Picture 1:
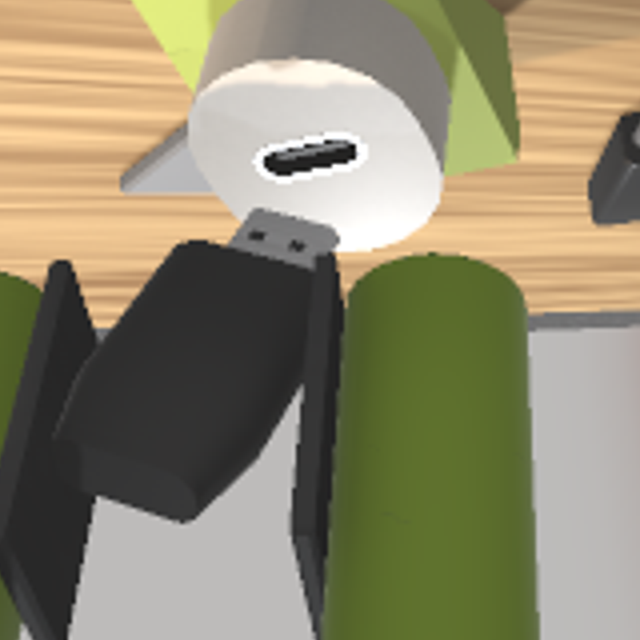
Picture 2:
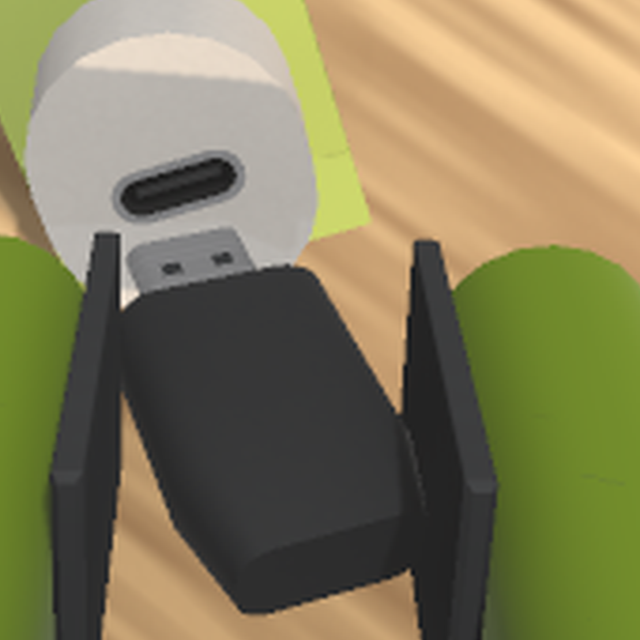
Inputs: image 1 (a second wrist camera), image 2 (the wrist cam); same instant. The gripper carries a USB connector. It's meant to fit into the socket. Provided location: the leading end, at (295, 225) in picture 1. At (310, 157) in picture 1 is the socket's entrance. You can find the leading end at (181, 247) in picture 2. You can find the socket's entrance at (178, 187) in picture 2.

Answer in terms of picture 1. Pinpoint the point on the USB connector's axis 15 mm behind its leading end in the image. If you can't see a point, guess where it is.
(208, 354)
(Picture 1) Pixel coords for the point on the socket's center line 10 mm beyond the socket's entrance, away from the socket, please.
(292, 246)
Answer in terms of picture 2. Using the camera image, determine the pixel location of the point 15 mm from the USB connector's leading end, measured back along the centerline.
(256, 401)
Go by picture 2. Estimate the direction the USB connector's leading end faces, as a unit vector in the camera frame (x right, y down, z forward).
[-0.33, -0.47, 0.82]
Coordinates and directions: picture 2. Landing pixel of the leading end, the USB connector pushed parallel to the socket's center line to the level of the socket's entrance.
(179, 188)
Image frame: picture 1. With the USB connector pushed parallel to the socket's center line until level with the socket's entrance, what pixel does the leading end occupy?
(309, 156)
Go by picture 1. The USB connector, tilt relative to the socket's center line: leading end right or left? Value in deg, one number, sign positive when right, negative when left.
+18
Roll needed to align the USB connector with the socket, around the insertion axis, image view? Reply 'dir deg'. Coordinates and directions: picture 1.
ccw 18
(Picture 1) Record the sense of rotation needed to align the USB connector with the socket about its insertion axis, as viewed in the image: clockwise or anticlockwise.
anticlockwise
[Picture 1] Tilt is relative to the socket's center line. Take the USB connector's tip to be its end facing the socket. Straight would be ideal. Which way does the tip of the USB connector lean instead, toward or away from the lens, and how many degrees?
Away from the lens, 3°
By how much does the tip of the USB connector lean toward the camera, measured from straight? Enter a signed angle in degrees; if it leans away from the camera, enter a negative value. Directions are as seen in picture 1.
-3°
